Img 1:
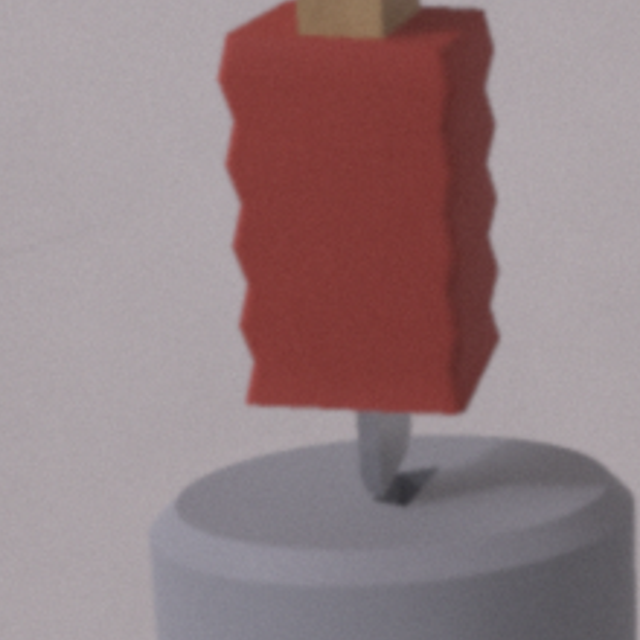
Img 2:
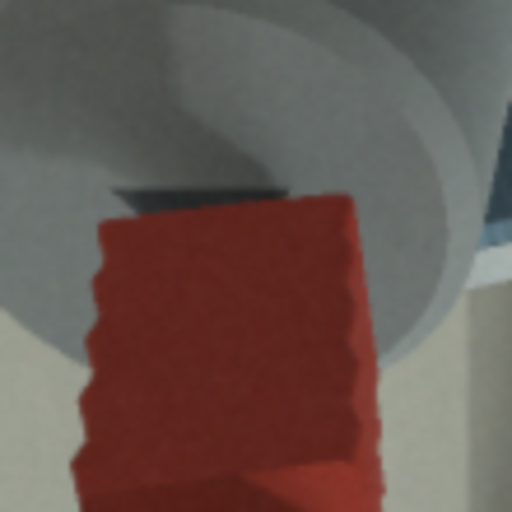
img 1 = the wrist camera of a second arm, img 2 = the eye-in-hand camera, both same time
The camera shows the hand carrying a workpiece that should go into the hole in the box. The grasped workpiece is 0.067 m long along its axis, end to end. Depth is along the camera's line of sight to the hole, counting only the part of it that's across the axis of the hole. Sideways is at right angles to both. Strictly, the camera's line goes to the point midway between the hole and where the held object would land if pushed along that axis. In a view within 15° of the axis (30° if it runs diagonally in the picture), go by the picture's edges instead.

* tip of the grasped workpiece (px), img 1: (385, 474)
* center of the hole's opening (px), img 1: (404, 485)
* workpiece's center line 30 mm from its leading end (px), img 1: (364, 60)
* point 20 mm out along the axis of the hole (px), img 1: (392, 216)
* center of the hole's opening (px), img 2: (204, 207)
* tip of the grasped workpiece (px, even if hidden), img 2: (244, 230)
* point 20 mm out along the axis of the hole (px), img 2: (125, 419)
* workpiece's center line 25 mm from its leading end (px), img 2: (238, 485)
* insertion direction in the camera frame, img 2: [0.00, -0.56, 0.83]
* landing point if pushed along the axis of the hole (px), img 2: (249, 214)
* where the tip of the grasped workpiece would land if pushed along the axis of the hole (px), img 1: (386, 496)

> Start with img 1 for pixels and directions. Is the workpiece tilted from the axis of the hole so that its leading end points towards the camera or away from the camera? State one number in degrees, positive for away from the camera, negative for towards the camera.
12

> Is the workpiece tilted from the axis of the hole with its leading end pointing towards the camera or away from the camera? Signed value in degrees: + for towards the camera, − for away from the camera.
-12

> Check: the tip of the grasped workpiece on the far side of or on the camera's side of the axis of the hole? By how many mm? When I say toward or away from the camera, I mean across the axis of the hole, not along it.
camera's side, 2.5 mm
